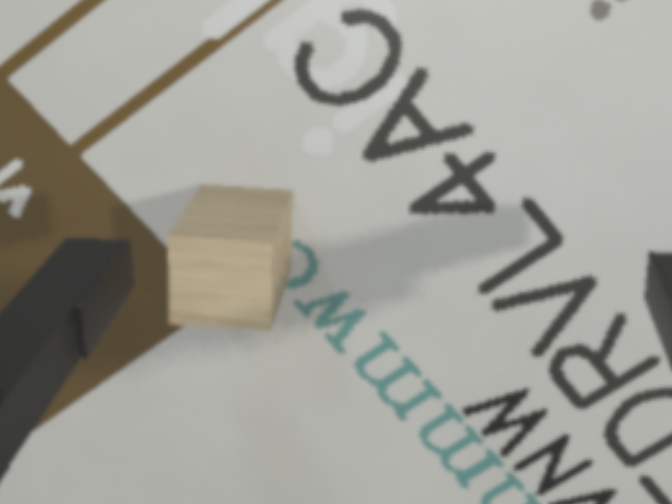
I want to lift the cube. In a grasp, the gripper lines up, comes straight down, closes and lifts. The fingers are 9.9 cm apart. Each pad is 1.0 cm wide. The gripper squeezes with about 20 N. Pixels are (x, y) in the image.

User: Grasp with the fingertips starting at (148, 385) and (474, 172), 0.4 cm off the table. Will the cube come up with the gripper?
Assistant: No.
